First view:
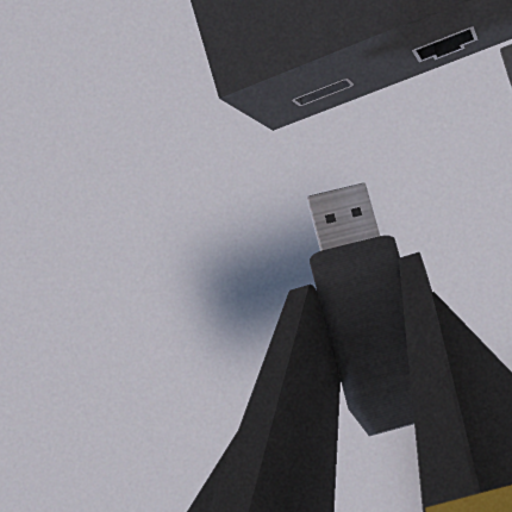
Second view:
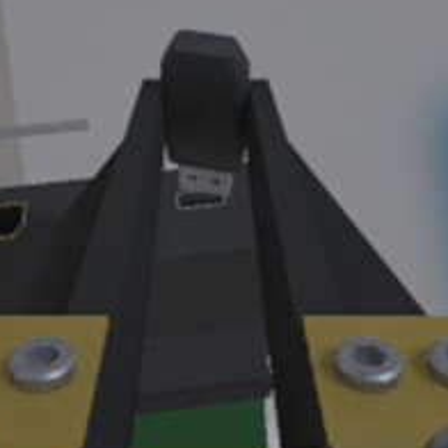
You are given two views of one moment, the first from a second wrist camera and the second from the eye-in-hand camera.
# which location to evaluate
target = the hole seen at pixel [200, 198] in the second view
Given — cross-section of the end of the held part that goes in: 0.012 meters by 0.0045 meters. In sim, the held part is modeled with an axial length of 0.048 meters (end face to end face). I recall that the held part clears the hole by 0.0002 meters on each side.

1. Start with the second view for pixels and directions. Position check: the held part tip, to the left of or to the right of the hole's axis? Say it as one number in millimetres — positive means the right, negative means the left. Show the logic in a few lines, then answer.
Tip at (205, 185), hole at (200, 198)
Gap along the axis ≈ 26.6 mm
Pushed straight in, it lands at (207, 251)
Its miss has a component of 5.3 px to the right
Scale that way ≈ 3.68 px/mm
Offset = 5.3 / 3.68 = 1.4 mm
Final answer: 1.4
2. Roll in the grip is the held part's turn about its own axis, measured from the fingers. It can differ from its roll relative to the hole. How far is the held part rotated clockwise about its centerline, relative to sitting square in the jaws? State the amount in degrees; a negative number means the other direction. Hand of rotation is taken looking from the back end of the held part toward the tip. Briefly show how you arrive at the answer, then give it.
Across its tip, its midline runs from (181, 181) to (230, 189)
Square in the fingers, that would run from (180, 185) to (231, 185)
So it's rolled about 12° clockwise
Final answer: 12
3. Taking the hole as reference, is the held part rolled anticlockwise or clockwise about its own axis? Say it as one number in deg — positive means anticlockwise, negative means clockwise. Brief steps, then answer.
Across its tip, its midline runs from (181, 181) to (230, 189)
Matched to the hole, that would run from (180, 188) to (230, 182)
So it's rolled about 19° clockwise
Final answer: -19
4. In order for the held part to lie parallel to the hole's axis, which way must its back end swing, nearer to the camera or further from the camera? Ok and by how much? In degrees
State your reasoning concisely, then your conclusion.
If it were straight, the held part would be seen about 40° from end-on
It's seen about 34° from end-on
Its back end leans 40 - 34 = 6° nearer to the camera, so its tip points further from the camera
Final answer: Further, 6°
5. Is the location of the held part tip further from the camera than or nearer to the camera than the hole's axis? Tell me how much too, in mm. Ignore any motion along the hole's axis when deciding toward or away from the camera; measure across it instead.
Nearer, 17.8 mm
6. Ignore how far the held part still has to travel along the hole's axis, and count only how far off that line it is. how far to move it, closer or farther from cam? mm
farther, 17.8 mm
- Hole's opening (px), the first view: (323, 92)
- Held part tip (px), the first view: (336, 192)
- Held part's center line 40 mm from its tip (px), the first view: (388, 384)
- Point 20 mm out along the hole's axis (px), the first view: (348, 176)
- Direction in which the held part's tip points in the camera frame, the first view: [-0.26, -0.95, 0.19]
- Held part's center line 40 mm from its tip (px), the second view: (205, 72)
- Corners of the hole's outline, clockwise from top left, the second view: (177, 194), (221, 189), (223, 203), (179, 208)
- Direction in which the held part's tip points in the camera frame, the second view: [0.00, 0.63, 0.78]
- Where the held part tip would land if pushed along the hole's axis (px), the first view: (299, 68)
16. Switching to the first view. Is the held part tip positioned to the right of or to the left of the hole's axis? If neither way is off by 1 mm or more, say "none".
Left
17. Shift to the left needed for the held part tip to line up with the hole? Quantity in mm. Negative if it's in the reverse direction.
-3.4
